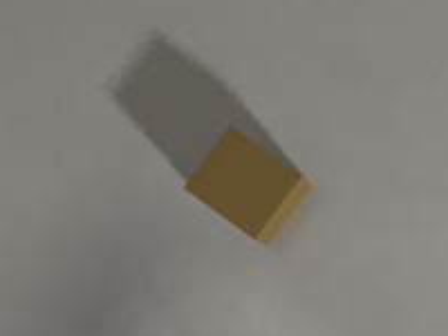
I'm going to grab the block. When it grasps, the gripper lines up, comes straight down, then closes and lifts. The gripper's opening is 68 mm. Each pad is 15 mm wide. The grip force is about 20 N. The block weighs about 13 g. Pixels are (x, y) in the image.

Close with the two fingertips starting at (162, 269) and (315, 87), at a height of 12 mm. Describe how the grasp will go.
It's held firmly, and lifts cleanly.
